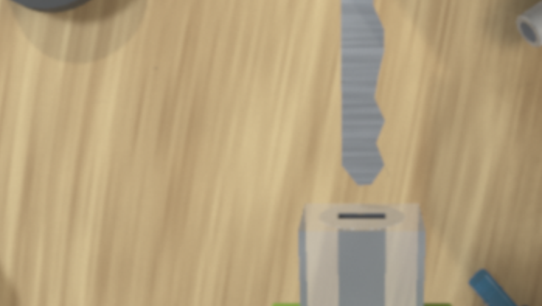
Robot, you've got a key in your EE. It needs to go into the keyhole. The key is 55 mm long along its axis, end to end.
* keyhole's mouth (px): [361, 216]
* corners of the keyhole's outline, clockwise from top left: [338, 213], [385, 213], [386, 219], [337, 219]
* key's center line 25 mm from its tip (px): [364, 13]
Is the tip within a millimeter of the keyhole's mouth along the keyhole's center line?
no
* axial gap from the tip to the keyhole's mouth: 4.6 mm
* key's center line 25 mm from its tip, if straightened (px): [364, 13]
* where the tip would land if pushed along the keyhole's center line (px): [364, 212]
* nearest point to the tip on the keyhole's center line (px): [361, 186]
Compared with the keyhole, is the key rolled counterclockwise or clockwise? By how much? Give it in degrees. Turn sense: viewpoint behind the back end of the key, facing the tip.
counterclockwise, 3°
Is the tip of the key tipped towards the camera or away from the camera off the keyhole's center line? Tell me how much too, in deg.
0°
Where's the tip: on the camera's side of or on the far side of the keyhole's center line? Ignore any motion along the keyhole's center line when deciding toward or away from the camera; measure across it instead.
far side
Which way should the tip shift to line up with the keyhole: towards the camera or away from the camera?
towards
